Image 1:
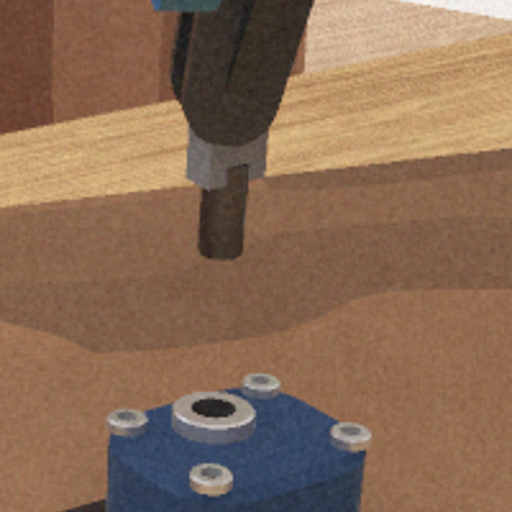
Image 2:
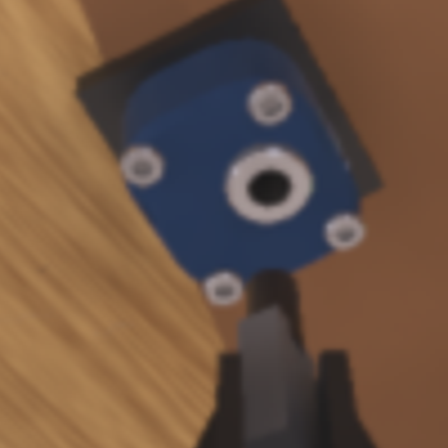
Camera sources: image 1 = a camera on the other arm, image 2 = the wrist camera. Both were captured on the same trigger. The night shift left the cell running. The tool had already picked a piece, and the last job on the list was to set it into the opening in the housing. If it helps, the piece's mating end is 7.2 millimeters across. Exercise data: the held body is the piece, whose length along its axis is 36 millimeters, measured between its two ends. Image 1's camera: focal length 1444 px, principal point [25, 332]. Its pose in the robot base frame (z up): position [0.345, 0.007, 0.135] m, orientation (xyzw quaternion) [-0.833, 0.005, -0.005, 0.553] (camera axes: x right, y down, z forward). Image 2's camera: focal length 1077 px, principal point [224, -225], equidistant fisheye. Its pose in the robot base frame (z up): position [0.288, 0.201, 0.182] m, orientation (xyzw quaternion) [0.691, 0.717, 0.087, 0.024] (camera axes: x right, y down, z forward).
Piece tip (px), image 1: [220, 251]
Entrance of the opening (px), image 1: [213, 408]
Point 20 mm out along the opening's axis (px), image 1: [220, 297]
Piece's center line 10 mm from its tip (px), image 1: [224, 192]
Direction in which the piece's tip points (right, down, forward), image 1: [0.00, 0.89, 0.46]
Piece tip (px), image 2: [272, 287]
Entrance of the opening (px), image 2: [269, 188]
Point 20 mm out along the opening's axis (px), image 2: [286, 256]
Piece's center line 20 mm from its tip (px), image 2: [278, 378]
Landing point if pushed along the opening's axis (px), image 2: [249, 183]
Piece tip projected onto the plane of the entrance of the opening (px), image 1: [210, 416]

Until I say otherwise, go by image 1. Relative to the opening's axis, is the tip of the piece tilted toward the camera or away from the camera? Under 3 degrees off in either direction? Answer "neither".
Away

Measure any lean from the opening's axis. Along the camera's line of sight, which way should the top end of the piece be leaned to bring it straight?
Away from the camera

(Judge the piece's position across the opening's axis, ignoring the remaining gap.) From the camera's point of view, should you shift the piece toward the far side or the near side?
The far side

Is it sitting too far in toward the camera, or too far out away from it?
Too far in toward the camera
